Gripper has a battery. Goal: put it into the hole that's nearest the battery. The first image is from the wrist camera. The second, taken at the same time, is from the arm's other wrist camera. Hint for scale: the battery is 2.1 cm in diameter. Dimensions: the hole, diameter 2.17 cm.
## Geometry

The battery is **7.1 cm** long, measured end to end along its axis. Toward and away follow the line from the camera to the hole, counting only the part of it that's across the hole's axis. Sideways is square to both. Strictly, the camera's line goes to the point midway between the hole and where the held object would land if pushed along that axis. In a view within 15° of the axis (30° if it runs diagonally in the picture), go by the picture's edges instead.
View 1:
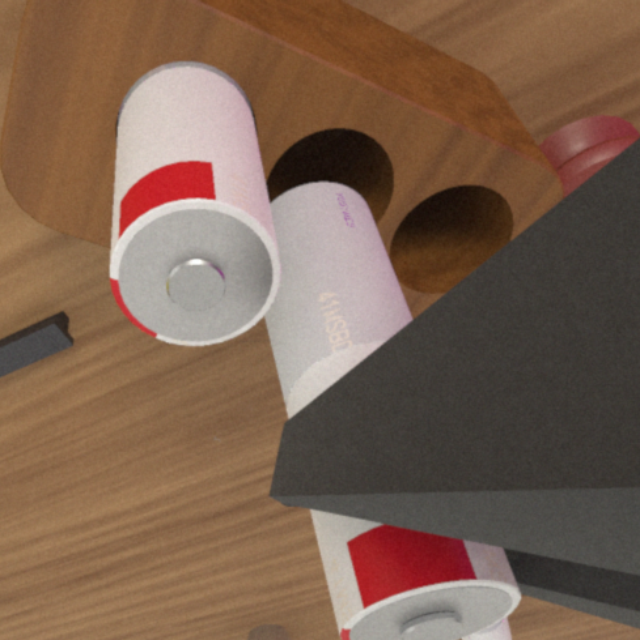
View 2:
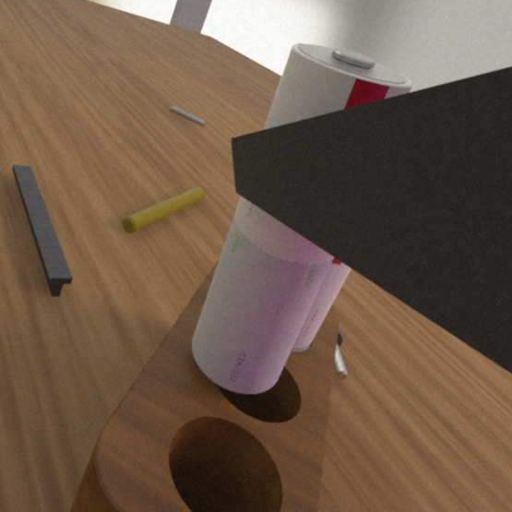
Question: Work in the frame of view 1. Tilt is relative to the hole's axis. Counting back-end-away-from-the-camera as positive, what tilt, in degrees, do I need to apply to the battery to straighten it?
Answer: -6.3 degrees
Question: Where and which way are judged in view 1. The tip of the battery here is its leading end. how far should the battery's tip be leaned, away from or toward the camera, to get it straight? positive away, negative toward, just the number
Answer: +6.3°
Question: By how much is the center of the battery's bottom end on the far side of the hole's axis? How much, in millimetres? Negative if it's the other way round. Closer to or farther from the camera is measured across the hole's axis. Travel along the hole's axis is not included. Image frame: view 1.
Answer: 4.5
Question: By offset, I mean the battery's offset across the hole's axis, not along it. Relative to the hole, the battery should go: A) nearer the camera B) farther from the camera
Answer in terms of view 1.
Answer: A
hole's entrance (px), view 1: [328, 194]
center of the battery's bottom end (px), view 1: [309, 237]
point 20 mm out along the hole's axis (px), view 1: [349, 266]
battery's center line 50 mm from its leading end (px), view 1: [385, 480]
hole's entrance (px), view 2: [256, 380]
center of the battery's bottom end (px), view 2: [235, 354]
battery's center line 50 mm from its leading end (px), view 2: [311, 164]
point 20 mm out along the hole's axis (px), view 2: [291, 311]
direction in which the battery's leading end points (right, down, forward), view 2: [-0.25, 0.88, 0.41]
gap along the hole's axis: 3.0 mm
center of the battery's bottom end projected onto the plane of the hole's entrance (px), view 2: [231, 364]
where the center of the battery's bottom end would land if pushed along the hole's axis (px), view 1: [307, 227]
